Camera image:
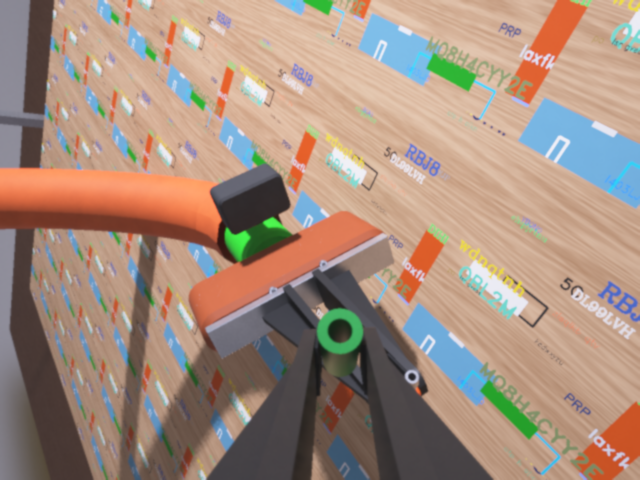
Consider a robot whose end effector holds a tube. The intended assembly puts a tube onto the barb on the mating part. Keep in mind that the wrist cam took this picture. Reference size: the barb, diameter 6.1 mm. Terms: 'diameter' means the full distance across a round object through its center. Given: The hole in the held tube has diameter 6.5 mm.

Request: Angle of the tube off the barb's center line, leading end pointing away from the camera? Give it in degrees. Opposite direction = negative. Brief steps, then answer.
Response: If it were straight, the tube would be seen about 20° from end-on
It's seen about 10° from end-on
Its back end leans 20 - 10 = 10° nearer to the camera, so its leading end points further from the camera
=> 10
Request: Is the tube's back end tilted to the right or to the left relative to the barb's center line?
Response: right
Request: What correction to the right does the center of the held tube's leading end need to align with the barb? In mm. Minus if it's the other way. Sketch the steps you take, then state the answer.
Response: Leading end at (340, 359), barb at (412, 376)
Gap along the axis ≈ 13.0 mm
Pushed straight on, it lands at (340, 371)
Its miss has a component of 71.3 px to the left
Scale that way ≈ 2.82 px/mm
Offset = 71.3 / 2.82 = 25.3 mm
=> 25.3
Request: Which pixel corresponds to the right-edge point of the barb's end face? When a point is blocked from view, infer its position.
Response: (418, 378)
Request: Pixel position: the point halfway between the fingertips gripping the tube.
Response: (340, 344)
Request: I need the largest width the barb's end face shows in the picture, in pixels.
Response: 14 px
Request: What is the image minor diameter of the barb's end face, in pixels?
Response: 13 px
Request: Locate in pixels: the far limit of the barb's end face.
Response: (412, 370)
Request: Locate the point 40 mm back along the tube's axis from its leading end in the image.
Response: (340, 331)
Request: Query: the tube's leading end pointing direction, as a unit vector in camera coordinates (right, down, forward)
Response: [0.04, 0.39, 0.92]
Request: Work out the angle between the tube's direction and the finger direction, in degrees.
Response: 31 deg
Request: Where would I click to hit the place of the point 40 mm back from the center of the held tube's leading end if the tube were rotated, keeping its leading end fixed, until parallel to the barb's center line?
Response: (338, 307)
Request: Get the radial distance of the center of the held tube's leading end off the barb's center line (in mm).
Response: 25.5 mm
